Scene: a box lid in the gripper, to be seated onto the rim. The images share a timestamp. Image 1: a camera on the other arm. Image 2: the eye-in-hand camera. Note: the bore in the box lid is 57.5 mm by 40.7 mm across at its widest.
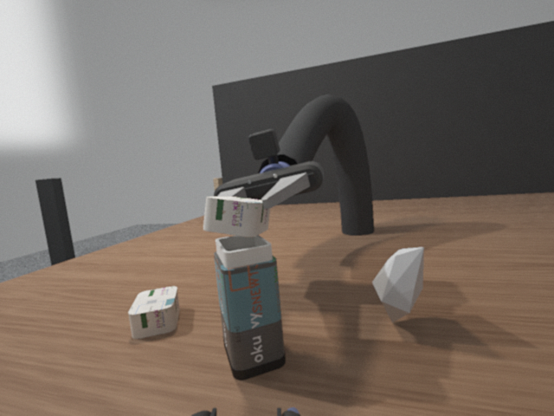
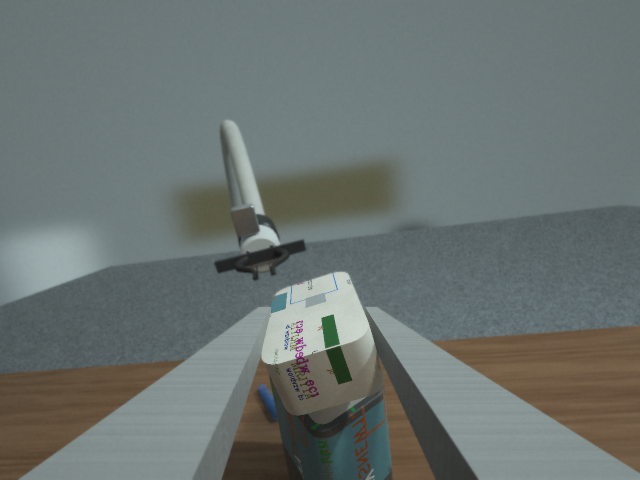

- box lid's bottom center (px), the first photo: (238, 229)
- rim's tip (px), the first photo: (241, 241)
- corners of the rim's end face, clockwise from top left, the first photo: (214, 238), (254, 232), (273, 245), (224, 253)
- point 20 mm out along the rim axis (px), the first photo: (239, 219)
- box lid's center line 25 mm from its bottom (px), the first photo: (241, 202)
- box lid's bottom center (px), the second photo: (328, 352)
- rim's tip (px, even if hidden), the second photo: (318, 356)
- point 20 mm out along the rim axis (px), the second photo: (313, 323)
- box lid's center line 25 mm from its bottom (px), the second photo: (313, 312)
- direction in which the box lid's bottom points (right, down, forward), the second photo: [0.31, 0.90, 0.31]
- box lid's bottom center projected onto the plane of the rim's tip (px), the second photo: (330, 367)
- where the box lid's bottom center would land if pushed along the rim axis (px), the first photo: (239, 238)

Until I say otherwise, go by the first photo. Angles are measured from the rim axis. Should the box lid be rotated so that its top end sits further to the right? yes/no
no

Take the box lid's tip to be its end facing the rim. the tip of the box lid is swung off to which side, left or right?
left

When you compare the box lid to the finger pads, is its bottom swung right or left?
left

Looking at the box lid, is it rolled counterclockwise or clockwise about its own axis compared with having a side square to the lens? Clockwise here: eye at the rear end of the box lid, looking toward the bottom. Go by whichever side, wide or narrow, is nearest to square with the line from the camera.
clockwise

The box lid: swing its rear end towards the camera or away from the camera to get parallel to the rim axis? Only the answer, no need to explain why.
towards

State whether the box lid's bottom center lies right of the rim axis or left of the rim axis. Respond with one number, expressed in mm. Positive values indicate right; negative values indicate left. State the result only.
-2.0

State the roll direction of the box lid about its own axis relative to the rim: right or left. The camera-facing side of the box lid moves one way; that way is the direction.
left

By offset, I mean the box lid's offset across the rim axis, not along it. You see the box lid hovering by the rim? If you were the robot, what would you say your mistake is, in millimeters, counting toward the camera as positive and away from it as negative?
-11.7 mm

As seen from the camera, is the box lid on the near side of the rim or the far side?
far

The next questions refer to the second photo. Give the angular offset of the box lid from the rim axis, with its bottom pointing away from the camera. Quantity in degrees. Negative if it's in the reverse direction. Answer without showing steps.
6

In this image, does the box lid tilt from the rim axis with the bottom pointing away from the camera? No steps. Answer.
yes
